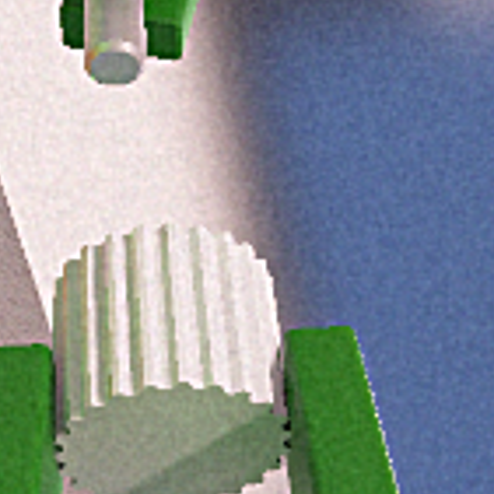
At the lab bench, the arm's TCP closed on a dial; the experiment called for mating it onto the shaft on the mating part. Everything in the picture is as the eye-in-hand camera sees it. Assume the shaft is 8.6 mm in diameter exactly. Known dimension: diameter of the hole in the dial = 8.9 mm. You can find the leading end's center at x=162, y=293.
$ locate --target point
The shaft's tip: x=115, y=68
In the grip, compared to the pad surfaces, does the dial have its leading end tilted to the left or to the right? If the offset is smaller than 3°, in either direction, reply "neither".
neither
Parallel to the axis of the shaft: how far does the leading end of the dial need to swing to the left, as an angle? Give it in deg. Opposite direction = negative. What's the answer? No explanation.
-1
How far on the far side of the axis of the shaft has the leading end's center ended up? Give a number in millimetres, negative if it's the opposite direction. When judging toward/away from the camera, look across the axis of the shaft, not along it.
7
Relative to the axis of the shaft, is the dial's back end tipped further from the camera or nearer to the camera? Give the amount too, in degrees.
0°
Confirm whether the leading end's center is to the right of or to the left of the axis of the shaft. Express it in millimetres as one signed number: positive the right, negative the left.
5
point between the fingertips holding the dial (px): x=171, y=398
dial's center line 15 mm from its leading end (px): x=170, y=394
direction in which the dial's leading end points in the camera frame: [-0.09, -0.75, 0.66]
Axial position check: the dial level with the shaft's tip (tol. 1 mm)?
no
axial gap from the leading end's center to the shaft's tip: 34 mm
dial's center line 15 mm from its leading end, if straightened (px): x=167, y=394
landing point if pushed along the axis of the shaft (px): x=152, y=104
